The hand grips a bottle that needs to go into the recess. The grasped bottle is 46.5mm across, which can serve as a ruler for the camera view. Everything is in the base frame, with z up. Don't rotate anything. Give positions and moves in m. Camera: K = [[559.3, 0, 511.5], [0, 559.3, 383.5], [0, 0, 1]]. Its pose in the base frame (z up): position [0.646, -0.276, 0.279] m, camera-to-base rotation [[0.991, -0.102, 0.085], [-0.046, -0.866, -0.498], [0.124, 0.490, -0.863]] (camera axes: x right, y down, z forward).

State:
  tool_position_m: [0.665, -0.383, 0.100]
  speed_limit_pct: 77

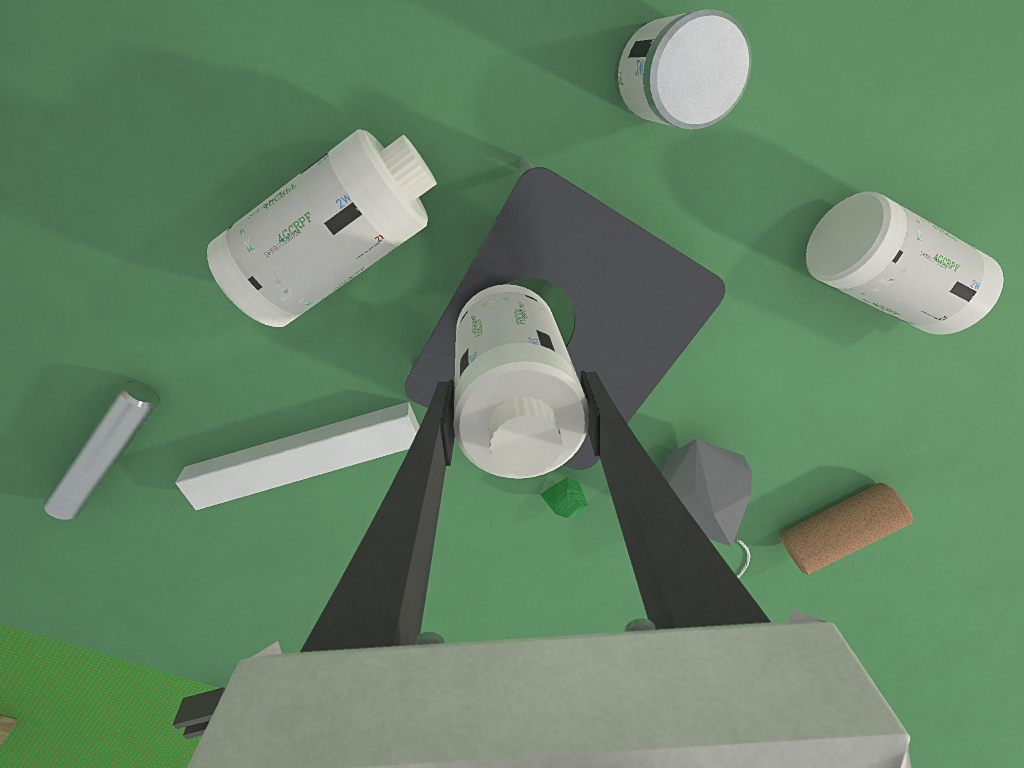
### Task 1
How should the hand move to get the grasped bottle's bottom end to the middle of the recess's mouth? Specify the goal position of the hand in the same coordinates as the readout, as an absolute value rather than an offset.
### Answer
[0.676, -0.383, 0.095]
